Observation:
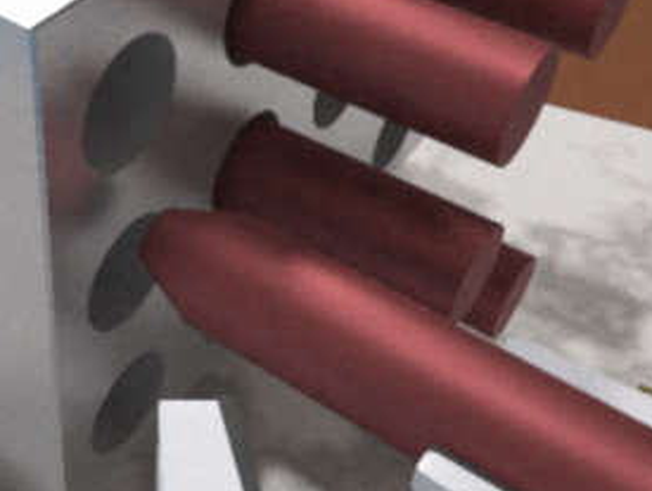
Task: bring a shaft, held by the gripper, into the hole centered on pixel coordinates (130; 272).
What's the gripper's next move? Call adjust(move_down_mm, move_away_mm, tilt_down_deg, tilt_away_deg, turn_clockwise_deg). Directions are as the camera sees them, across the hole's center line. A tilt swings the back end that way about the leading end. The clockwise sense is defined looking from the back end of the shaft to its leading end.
adjust(7.4, 10.2, -1, 0, 0)

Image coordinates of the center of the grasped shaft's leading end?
(158, 236)

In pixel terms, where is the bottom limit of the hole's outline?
(97, 331)

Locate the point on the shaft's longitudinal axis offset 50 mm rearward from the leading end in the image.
(448, 399)

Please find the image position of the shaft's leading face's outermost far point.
(169, 242)

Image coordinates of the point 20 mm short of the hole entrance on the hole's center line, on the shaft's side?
(228, 328)

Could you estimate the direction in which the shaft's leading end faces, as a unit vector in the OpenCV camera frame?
[-0.77, -0.43, 0.46]

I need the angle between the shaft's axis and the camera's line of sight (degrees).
65°

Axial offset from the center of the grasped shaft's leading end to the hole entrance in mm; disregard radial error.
6.2 mm

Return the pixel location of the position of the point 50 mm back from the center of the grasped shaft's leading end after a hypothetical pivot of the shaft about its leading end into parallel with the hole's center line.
(451, 393)

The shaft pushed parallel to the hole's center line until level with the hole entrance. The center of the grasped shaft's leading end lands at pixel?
(128, 219)
